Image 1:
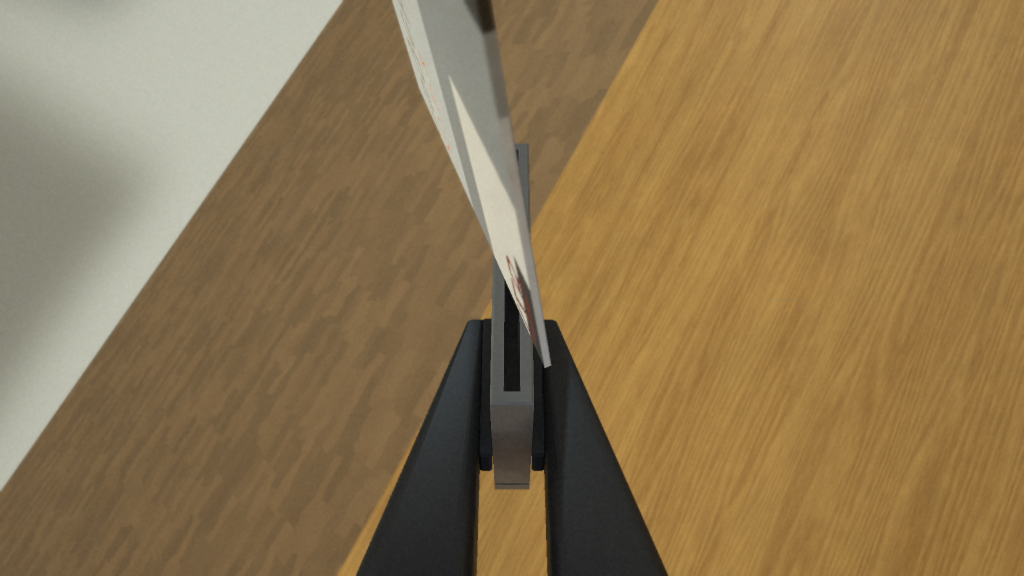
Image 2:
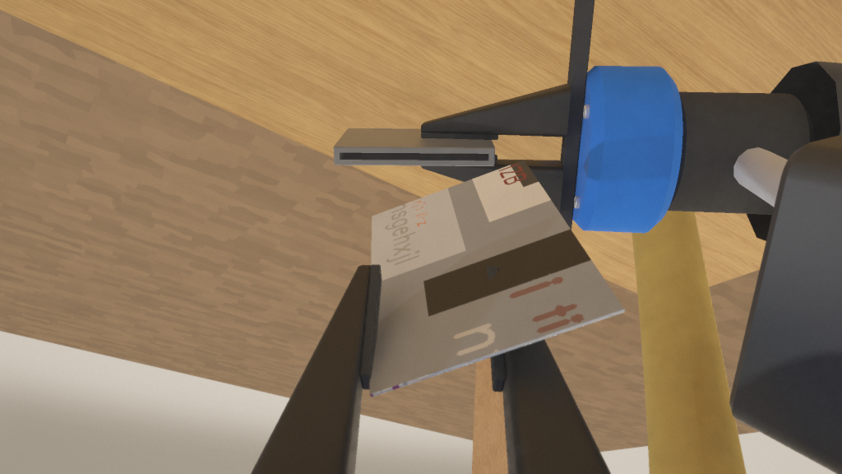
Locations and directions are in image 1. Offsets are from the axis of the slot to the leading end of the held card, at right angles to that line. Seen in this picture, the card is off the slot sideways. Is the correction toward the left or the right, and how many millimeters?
Toward the right, 6 mm

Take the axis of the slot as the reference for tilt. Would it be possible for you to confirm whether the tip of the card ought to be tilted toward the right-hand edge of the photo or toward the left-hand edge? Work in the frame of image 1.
It ought to be tilted toward the left-hand edge.

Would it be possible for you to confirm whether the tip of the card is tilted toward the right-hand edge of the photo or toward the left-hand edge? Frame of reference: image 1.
It is tilted toward the right-hand edge.

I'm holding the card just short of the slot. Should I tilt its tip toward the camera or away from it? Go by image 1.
Toward the camera.

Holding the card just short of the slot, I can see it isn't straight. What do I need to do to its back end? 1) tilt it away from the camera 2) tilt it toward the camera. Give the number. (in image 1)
1

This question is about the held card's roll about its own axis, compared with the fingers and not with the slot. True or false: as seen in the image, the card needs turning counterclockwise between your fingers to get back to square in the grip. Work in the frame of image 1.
False

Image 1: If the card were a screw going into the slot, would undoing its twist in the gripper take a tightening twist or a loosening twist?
It would take a tightening twist of 20 degrees.

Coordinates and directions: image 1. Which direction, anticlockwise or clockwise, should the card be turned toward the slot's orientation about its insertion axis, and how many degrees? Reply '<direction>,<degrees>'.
clockwise,21

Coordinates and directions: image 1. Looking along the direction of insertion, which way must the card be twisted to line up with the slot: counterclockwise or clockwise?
clockwise

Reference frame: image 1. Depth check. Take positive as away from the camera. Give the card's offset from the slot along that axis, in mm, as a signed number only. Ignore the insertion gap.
-12
